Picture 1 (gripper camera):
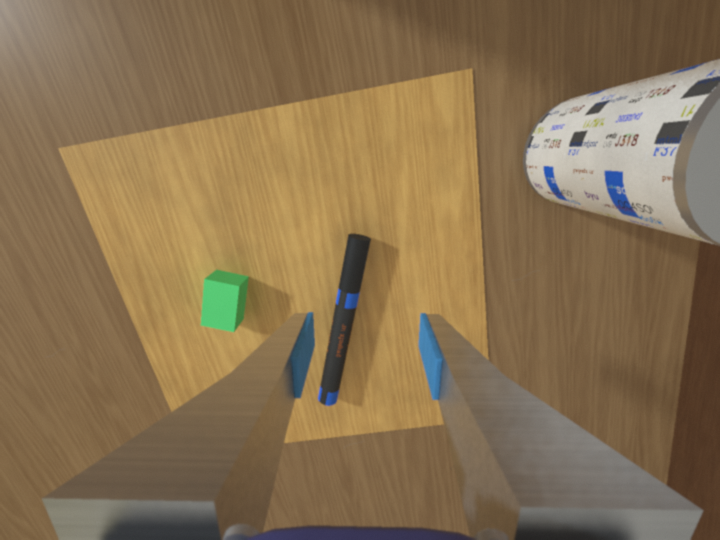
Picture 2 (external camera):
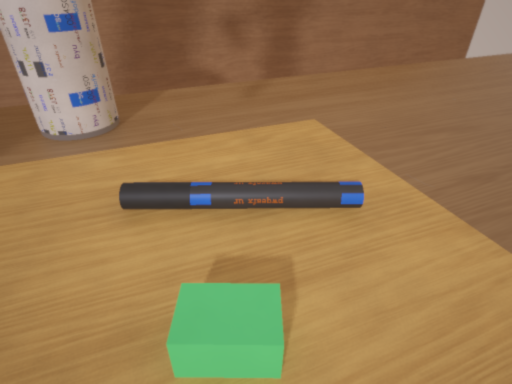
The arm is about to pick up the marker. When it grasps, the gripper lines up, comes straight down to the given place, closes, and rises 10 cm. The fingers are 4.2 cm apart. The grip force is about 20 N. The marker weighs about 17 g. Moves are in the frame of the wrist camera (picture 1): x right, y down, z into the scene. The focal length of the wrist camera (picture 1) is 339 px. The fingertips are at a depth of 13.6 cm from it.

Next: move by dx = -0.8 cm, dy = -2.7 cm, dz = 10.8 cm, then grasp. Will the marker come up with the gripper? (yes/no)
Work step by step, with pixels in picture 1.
Open fingertips: (322, 265) and (381, 265)
Their height above the table: 0.7 cm
Way in: clear.
The fingers overlap it by 0.9 cm from their tips.
Width at the pads: 1.8 cm
Once gripped, the pads press on it head-on.
Weight: about 17 g
Center of mass: (342, 324), 4.8 cm horizontally from the middle of where it's gripped
The pads can hold that.
Answer: yes
